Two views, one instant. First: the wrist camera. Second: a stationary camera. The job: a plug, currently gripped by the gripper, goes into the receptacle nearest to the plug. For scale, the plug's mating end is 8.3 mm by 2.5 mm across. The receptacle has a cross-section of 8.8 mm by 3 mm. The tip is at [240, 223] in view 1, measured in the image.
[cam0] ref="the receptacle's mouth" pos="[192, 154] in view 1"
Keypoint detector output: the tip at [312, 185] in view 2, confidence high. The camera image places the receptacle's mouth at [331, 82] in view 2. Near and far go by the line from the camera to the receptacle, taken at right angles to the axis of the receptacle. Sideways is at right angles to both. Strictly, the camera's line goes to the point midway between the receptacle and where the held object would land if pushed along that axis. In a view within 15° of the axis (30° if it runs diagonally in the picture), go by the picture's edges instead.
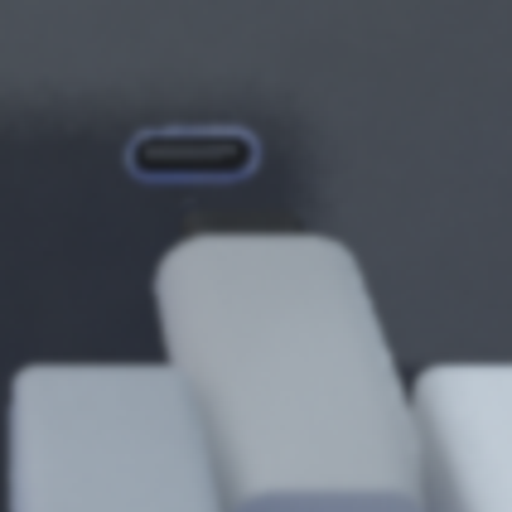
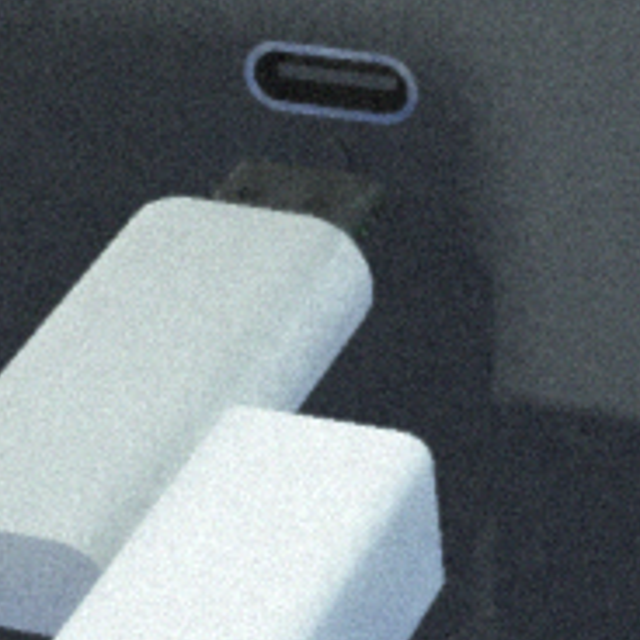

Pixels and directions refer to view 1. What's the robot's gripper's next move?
Swing the plug's tail end 6° to the right and 7° toward the viewer, pivoting on its tip. Move the plug 0.8 mm to the left and 3.1 mm toward the viewer. Then guide it straight in.
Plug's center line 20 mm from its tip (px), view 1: [286, 390]
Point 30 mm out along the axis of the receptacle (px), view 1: [276, 324]
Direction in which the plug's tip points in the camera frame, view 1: [0.00, -0.58, 0.82]
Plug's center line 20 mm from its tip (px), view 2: [137, 408]
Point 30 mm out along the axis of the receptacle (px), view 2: [77, 321]
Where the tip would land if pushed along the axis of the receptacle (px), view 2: [370, 127]
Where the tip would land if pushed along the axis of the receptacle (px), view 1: [220, 184]
